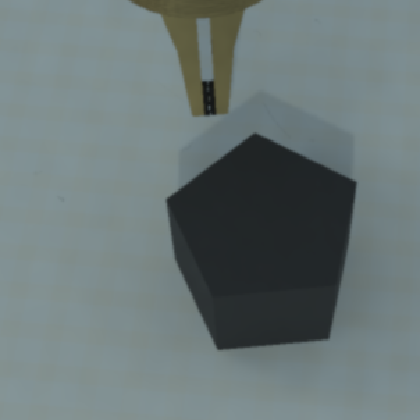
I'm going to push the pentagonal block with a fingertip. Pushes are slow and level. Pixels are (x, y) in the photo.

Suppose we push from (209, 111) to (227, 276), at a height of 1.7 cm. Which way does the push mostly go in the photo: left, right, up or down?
down

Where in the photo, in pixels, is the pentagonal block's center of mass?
(265, 248)

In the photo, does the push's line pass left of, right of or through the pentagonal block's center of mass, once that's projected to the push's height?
Left of it

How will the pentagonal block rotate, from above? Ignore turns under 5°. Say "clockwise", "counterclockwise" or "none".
counterclockwise
